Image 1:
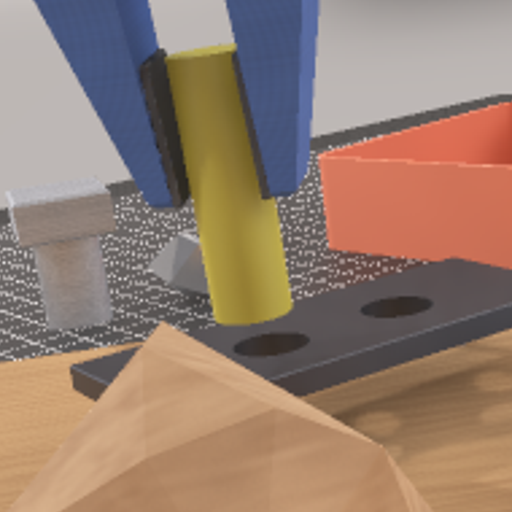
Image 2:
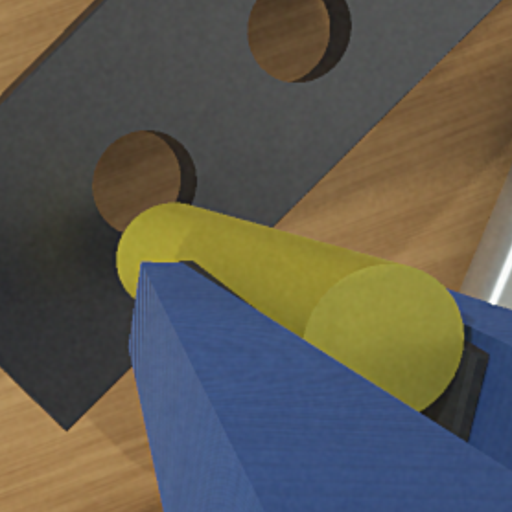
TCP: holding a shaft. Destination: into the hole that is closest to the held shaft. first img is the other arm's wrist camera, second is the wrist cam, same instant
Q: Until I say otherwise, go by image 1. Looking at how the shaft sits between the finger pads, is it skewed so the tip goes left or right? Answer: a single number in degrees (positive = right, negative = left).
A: 0
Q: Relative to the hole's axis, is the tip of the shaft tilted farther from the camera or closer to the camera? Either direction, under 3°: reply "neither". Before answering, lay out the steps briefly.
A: If it were straight, the shaft would be seen about 75° from end-on
It's seen about 74° from end-on
Its tail end leans 75 - 74 = 1° closer to the camera, so its tip points farther from the camera
=> neither
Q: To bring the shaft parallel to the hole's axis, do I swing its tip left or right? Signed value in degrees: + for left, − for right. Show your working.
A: Tip at (253, 312)
50 mm back along its center line: (212, 79)
If it were straight, that would be at (221, 78)
The difference has a component of 8.7 px left
At about 4.87 px/mm, that's 8.7 / 4.87 = 1.8 mm
Its tail end leans asin(1.8 / 50) = 2° that way, so its tip points right
=> 2
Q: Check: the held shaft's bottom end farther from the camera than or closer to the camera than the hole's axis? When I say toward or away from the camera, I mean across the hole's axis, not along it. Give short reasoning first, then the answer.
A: Image 1: tip at (253, 312), hole at (271, 344)
Image 2: tip at (170, 257), hole at (144, 183)
Let g be the gap along the axis, d the offset away from image 1's camera, and s the offset to the right in image 1
s ≈ -3.0 mm
In image 1 it looks 7.5 mm out along the axis: 0.96 g + 0.29 d = 7.5
In image 2 it looks 10.7 mm across the axis (down is positive): -0.89 d - 0.45 s = 10.7
Solving: g = 11.0 mm, d = -10.5 mm
=> Closer
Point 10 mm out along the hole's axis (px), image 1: (265, 302)
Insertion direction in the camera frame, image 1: [0.11, 0.92, 0.39]
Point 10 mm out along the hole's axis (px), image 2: (170, 188)
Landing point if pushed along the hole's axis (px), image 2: (142, 247)
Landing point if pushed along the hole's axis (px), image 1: (260, 359)
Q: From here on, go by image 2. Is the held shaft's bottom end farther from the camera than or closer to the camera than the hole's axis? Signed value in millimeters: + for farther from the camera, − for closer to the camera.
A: 2.8
